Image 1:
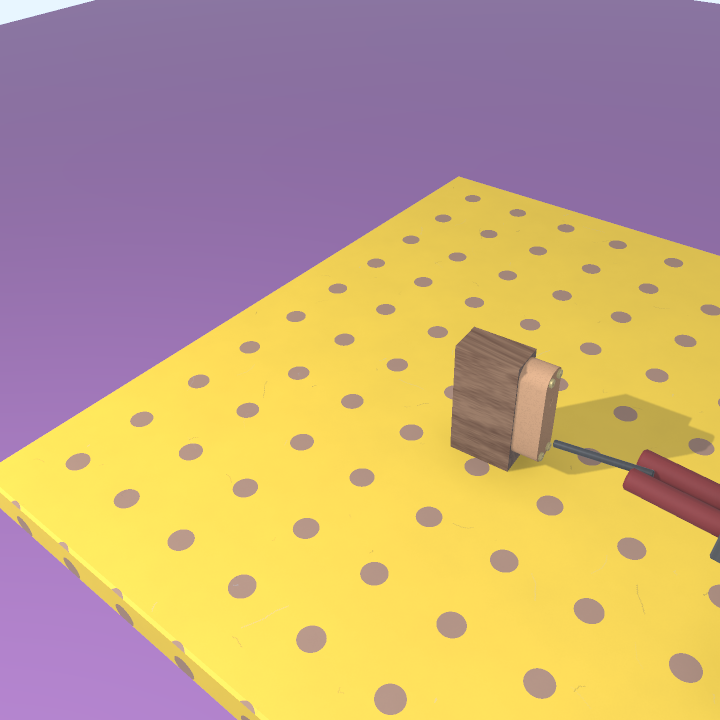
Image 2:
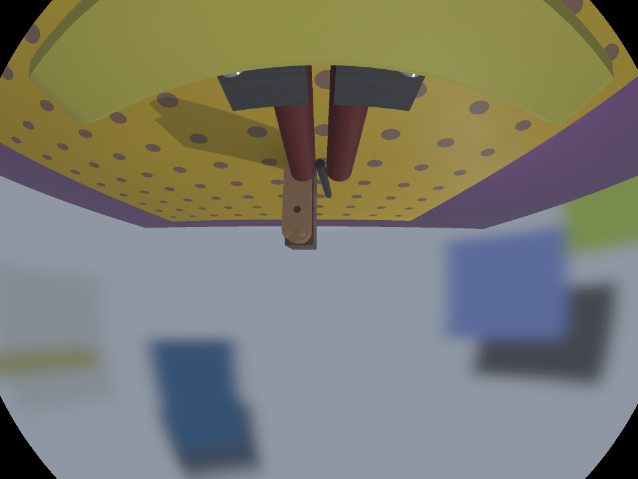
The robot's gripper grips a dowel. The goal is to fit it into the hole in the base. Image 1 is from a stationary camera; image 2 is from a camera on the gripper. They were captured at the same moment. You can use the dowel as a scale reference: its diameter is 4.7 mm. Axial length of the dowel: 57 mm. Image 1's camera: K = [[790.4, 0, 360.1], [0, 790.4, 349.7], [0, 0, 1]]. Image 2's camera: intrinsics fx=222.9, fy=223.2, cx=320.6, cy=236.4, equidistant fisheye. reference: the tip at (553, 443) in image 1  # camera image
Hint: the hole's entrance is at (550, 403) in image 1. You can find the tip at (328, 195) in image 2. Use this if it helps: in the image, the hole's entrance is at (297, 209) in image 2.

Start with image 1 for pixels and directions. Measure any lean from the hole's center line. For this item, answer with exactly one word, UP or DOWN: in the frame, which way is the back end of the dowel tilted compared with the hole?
UP

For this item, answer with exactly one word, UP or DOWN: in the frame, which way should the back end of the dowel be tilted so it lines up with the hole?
DOWN

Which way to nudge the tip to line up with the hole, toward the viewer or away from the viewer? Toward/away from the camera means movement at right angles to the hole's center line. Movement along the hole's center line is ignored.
Away

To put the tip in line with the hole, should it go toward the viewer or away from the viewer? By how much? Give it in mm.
14 mm away
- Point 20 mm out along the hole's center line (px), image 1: (581, 415)
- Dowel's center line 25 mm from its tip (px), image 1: (596, 456)
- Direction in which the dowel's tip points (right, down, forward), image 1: [-0.84, -0.25, 0.48]
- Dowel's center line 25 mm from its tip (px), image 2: (325, 184)
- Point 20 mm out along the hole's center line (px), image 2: (292, 201)
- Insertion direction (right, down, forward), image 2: [0.05, 0.15, 0.99]
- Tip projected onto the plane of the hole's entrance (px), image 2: (328, 201)
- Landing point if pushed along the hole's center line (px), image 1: (531, 433)
